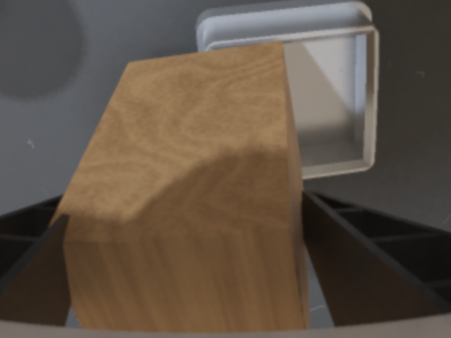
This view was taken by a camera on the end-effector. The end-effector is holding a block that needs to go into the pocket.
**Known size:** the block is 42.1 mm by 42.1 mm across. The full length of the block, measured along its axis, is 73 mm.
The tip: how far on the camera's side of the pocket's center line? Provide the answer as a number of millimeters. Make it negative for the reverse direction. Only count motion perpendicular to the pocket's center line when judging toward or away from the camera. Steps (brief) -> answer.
Tip at (218, 118), pocket at (296, 112)
Gap along the axis ≈ 4.2 mm
Pushed straight in, it lands at (217, 110)
Its miss has a component of 19.0 px toward the camera
Scale that way ≈ 2.96 px/mm
Offset = 19.0 / 2.96 = 6.4 mm
=> 6.4
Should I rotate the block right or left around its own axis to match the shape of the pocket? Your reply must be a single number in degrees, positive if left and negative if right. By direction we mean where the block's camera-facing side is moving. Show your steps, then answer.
Across its tip, its midline runs from (146, 126) to (292, 108)
Matched to the pocket, that would run from (145, 120) to (293, 114)
So it's rolled about 6° left
=> -6
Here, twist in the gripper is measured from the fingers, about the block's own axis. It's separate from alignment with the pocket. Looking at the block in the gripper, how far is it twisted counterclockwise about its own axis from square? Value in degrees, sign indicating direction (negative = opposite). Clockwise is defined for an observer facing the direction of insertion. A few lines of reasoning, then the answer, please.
Across its tip, its midline runs from (146, 126) to (292, 108)
Square in the fingers, that would run from (144, 112) to (293, 122)
So it's rolled about 13° counterclockwise
=> 13
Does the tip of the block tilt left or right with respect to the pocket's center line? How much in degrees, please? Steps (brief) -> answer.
Tip at (218, 118)
50 mm back along its center line: (199, 238)
If it were straight, that would be at (229, 236)
The difference has a component of 29.9 px left
At about 4.75 px/mm, that's 29.9 / 4.75 = 6.3 mm
Its tail end leans asin(6.3 / 50) = 7° that way, so its tip points right
=> Right, 7°
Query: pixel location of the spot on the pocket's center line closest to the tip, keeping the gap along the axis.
(298, 119)
